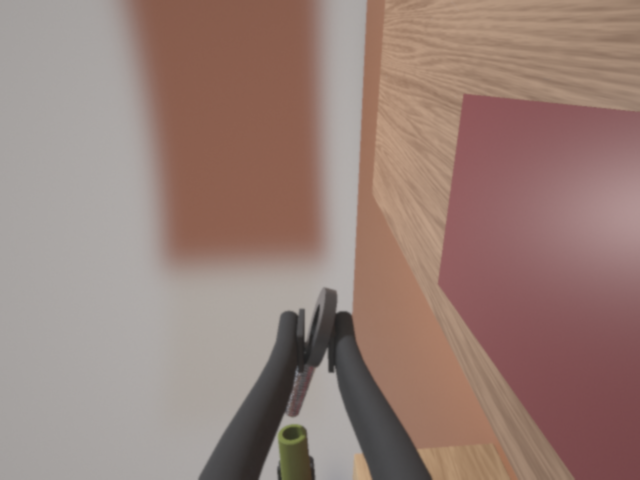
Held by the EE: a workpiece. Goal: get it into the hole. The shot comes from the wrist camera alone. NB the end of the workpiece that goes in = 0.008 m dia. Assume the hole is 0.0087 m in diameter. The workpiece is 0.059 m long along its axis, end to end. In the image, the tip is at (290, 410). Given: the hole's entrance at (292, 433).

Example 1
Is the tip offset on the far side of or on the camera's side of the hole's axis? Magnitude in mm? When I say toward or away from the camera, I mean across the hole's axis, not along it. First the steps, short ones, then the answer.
Tip at (290, 410), hole at (292, 433)
Gap along the axis ≈ 8.6 mm
Pushed straight in, it lands at (292, 428)
Its miss has a component of 4.7 px away from the camera
Scale that way ≈ 1.55 px/mm
Offset = 4.7 / 1.55 = 3.0 mm
Answer: far side, 3.0 mm

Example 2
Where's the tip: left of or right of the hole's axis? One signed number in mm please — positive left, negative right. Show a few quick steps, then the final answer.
Tip at (290, 410), hole at (292, 433)
Gap along the axis ≈ 8.6 mm
Pushed straight in, it lands at (292, 428)
Its miss has a component of 0.8 px right
Scale that way ≈ 2.36 px/mm
Offset = 0.8 / 2.36 = 0.3 mm
Answer: -0.3

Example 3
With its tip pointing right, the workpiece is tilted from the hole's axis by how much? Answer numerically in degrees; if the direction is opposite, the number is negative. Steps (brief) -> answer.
Tip at (290, 410)
50 mm back along its center line: (324, 313)
If it were straight, that would be at (279, 298)
The difference has a component of 41.0 px right
At about 2.55 px/mm, that's 41.0 / 2.55 = 16.1 mm
Its tail end leans asin(16.1 / 50) = 19° that way, so its tip points left
Answer: -19

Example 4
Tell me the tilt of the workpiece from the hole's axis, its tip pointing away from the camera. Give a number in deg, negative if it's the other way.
15
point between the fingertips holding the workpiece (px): (316, 325)
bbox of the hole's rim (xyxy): [282, 426, 302, 440]
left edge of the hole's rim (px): (282, 434)
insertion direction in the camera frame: [0.08, 0.98, 0.16]
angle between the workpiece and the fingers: 90°
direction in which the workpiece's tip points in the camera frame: [-0.28, 0.89, 0.35]
